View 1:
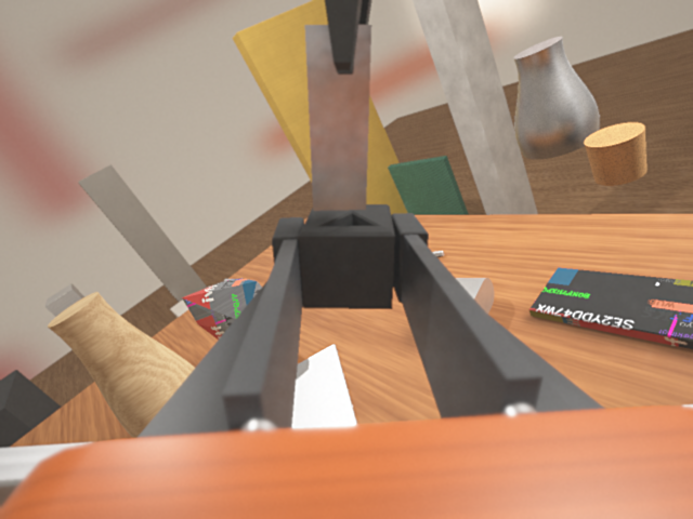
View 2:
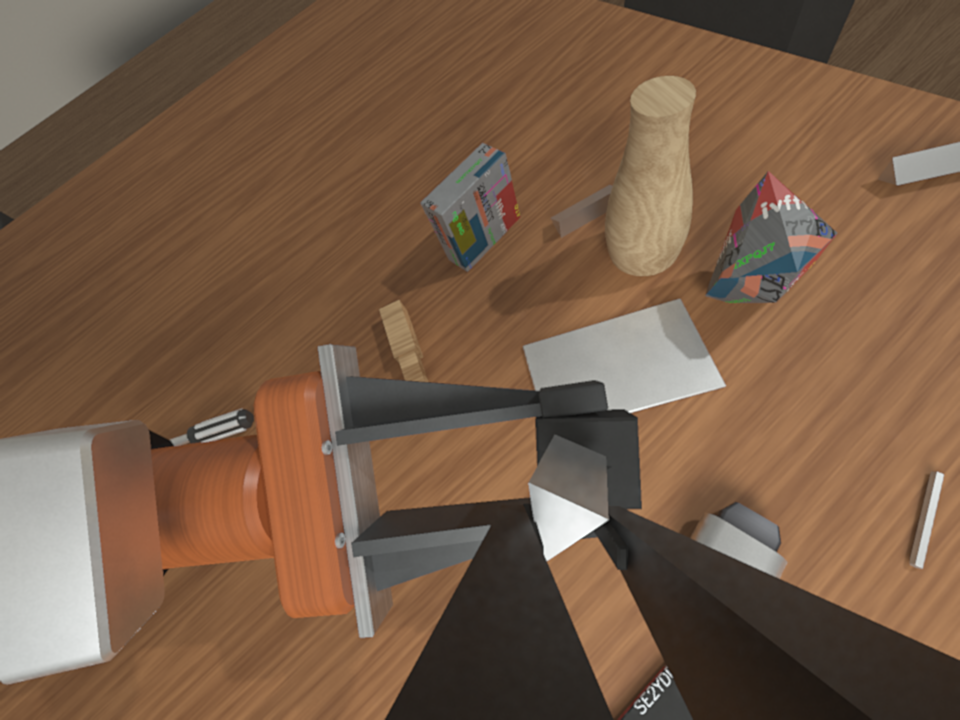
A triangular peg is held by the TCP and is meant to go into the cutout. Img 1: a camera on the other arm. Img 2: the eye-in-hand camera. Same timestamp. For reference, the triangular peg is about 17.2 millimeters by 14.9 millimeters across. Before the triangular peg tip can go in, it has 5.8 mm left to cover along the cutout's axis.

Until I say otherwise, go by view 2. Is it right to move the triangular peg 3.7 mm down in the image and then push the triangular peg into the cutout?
Not yet. Tilt the triangular peg's tail end 6.5° right and 2.1° up in the image, pivoting on its tip. Turn it 6.4° clockwise, as seen from its tail end. Then make that move, and guide it straight in.
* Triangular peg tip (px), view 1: (339, 204)
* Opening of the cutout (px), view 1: (350, 220)
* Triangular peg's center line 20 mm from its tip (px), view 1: (338, 144)
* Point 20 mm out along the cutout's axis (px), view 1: (349, 161)
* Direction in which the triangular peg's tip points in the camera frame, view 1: [0.00, 0.87, 0.50]
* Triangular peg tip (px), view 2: (574, 459)
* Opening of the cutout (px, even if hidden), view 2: (574, 466)
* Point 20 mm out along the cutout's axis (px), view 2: (578, 483)
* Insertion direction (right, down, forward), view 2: [0.15, 0.01, 0.99]
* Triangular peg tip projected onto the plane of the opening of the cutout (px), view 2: (573, 455)
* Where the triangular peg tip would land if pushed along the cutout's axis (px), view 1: (339, 220)
